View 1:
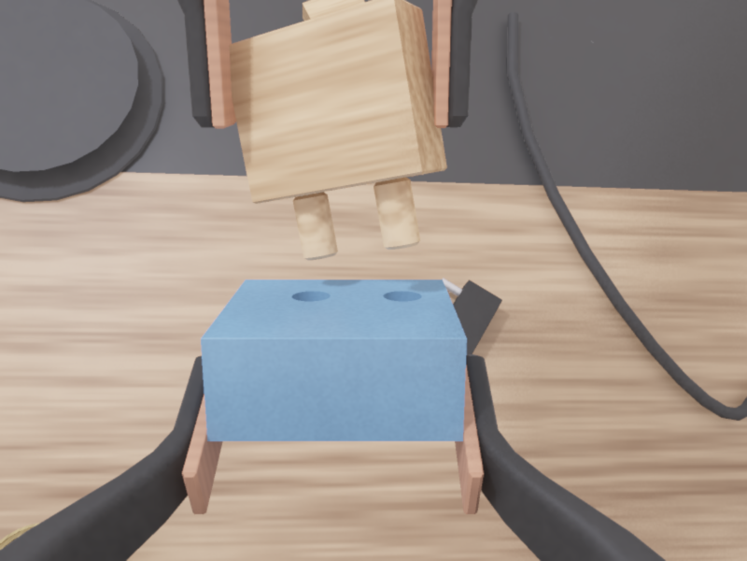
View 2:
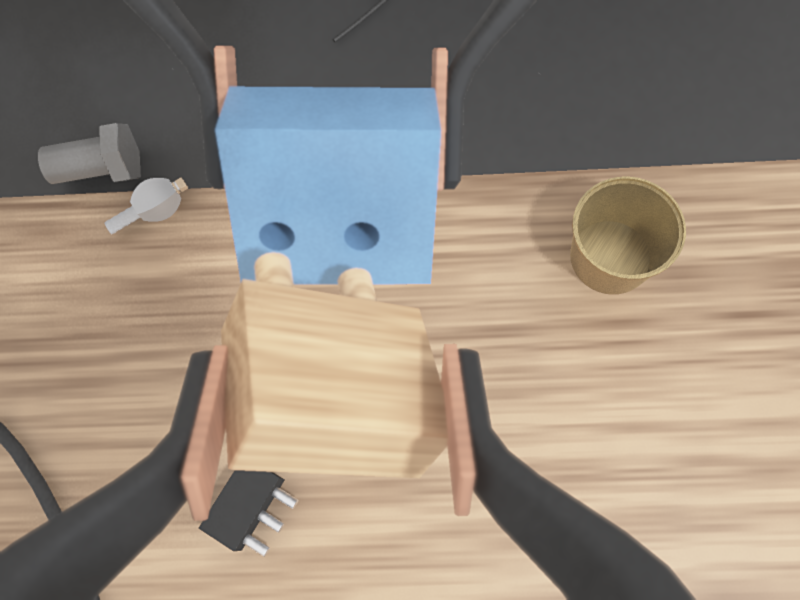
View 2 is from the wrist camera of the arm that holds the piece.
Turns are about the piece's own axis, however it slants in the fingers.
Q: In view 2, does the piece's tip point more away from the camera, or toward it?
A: Away
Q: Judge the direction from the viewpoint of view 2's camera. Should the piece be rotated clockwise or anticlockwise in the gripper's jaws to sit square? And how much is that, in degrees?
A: 24° anticlockwise
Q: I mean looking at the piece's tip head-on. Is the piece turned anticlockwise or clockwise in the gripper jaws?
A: Anticlockwise
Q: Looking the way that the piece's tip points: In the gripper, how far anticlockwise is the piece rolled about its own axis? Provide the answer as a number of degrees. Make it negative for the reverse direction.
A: -24
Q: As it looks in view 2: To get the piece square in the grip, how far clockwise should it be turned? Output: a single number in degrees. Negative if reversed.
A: -24
